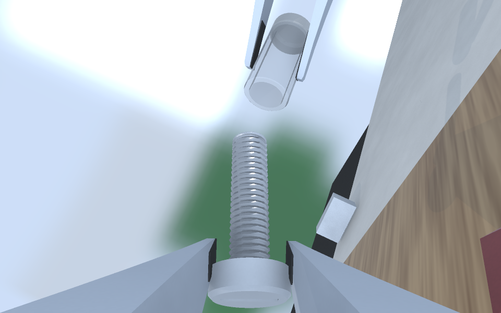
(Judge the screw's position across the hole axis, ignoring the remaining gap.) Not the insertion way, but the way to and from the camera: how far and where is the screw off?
3.9 mm too far from the camera
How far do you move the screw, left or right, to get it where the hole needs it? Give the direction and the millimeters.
1.1 mm left
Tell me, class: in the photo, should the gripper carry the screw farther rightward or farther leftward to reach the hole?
It should carry it farther leftward.
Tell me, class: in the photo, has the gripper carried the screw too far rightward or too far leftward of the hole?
It has carried it too far rightward.
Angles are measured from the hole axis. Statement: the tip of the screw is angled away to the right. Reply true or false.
false
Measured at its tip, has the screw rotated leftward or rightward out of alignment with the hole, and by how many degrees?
Leftward, 18°
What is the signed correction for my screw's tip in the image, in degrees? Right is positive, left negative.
18°
